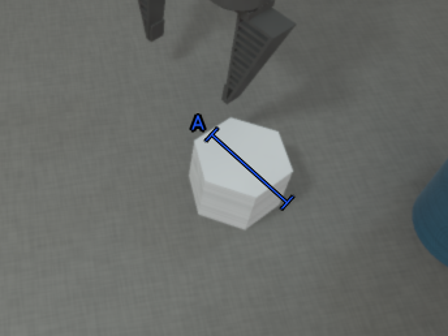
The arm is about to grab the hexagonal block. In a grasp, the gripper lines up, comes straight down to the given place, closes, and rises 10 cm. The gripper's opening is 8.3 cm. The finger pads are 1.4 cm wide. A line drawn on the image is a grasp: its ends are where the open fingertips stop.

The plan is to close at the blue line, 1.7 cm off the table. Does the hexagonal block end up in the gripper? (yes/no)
yes
